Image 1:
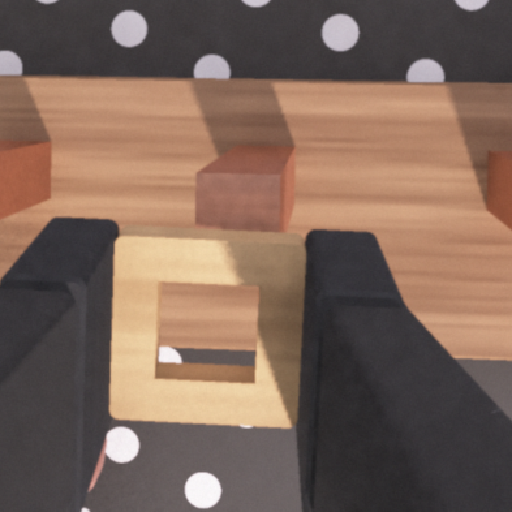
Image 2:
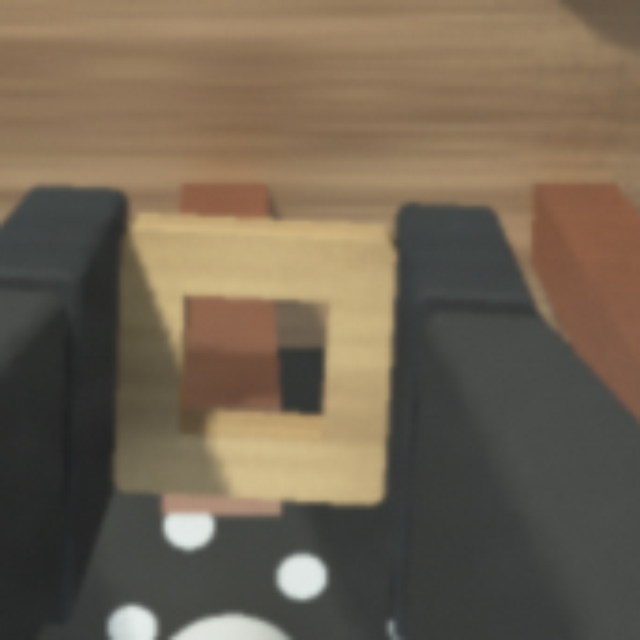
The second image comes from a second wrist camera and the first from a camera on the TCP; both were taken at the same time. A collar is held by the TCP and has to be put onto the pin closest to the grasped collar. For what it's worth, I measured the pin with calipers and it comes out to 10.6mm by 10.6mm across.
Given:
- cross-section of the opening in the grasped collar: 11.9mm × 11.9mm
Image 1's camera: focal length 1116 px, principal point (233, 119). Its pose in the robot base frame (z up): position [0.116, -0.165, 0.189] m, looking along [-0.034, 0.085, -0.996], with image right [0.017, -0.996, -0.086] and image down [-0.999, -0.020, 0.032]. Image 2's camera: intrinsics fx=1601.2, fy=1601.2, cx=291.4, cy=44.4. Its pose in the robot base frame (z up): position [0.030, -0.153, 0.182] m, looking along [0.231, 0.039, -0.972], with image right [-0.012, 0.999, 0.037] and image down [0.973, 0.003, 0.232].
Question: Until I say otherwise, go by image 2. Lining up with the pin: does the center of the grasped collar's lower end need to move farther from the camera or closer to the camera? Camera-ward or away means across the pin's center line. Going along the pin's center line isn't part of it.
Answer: Farther
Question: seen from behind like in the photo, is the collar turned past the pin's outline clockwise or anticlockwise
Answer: clockwise
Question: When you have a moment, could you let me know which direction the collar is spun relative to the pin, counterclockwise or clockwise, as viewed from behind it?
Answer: Clockwise
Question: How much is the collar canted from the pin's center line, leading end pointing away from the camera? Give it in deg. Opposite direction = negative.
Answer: 6
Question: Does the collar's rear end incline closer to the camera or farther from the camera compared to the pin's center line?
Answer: Closer
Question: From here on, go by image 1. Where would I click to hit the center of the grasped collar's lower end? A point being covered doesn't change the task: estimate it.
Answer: (209, 317)
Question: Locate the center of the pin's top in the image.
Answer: (237, 215)
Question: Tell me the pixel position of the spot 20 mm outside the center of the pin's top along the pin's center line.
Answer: (222, 238)
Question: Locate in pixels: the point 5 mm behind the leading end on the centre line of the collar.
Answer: (207, 330)
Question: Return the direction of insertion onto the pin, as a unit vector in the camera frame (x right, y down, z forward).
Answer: [0.09, -0.03, 1.00]
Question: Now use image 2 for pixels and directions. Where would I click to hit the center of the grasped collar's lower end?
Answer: (256, 345)
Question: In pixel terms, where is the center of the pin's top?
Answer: (221, 460)
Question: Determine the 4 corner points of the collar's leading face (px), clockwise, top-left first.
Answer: (130, 212), (394, 224), (380, 476), (123, 463)
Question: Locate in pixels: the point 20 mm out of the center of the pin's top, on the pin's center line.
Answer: (219, 586)
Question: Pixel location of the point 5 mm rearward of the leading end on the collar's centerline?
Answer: (254, 364)
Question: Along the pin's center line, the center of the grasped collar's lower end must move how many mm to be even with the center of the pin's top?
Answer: 3 mm
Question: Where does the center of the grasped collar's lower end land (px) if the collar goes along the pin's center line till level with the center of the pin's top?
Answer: (256, 332)
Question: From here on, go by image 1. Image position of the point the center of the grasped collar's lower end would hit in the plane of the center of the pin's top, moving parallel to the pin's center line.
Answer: (211, 312)
